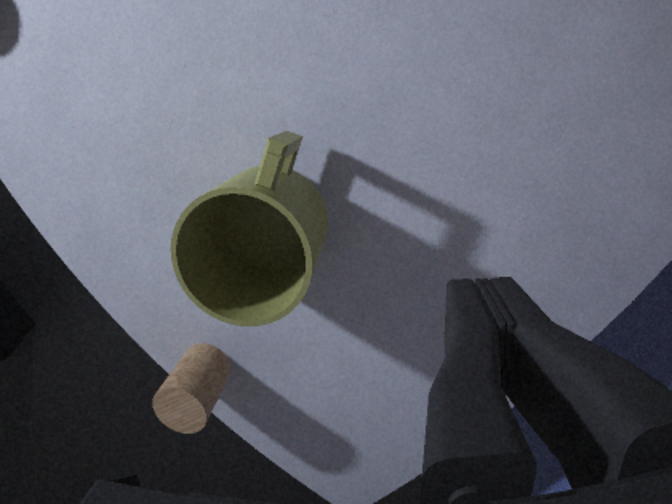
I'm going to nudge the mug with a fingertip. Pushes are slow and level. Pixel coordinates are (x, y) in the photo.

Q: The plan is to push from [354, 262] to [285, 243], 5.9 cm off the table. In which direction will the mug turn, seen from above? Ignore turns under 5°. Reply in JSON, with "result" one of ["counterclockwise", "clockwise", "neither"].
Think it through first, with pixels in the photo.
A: In the photo, it goes mostly left.
The center of mass is at [262, 226]. Projected to the push's height, it's at [255, 234].
The push's line passes through the center of mass.
Pushing left, through the center of mass, slides it with almost no turn.
Answer: {"result": "neither"}
